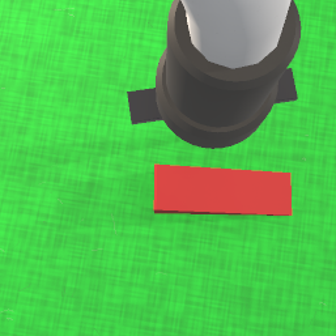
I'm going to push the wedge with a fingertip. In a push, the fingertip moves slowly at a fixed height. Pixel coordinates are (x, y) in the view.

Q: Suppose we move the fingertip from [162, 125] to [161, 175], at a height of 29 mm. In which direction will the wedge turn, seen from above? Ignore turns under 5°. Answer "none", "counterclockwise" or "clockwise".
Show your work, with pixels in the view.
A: In the view, it goes mostly down.
The center of mass is at [204, 191].
The push's line passes left of the center of mass.
Pushing down, left of the center of mass, turns it counterclockwise.
Answer: counterclockwise
